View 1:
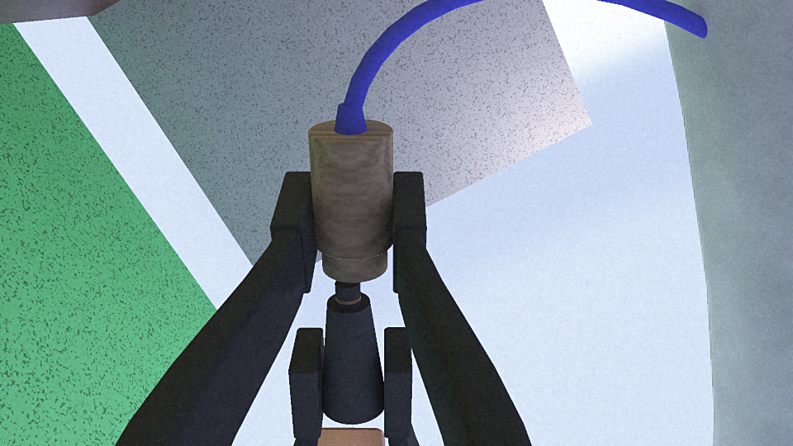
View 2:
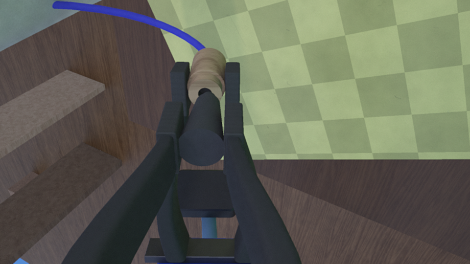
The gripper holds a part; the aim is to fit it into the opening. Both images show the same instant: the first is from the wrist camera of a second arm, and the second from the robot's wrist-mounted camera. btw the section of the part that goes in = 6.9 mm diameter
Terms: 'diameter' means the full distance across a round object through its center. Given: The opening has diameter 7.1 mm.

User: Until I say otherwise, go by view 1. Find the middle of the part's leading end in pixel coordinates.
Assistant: (347, 282)

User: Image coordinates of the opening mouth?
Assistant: (355, 266)

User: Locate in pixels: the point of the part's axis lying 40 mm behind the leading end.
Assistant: (354, 399)

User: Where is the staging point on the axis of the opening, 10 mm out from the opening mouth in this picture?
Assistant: (356, 298)

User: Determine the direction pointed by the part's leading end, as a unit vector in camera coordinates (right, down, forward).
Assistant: [-0.02, -0.91, -0.42]

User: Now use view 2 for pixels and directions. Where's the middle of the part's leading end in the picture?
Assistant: (208, 97)

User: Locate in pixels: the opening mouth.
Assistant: (205, 94)

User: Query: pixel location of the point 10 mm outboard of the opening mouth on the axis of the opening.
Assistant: (203, 104)

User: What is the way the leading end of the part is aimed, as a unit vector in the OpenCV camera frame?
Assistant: [0.02, -0.58, 0.81]

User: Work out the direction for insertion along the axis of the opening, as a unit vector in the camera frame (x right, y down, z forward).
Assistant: [0.01, -0.57, 0.82]

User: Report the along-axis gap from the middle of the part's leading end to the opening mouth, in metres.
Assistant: 0.006 m

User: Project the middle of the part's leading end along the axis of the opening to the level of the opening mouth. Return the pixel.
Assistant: (209, 91)

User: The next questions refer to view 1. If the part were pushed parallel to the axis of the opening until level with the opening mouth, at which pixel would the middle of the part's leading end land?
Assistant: (346, 263)

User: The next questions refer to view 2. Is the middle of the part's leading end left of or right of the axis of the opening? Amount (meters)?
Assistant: right, 0.002 m

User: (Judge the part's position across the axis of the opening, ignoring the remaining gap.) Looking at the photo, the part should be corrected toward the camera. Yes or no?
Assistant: No

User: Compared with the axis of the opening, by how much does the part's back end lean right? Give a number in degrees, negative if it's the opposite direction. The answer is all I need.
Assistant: -1

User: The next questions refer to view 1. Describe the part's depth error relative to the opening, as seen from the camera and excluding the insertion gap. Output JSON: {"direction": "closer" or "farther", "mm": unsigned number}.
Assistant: {"direction": "farther", "mm": 2}

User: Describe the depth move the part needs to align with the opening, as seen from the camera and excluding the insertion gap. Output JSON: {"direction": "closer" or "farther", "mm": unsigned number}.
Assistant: {"direction": "closer", "mm": 2}
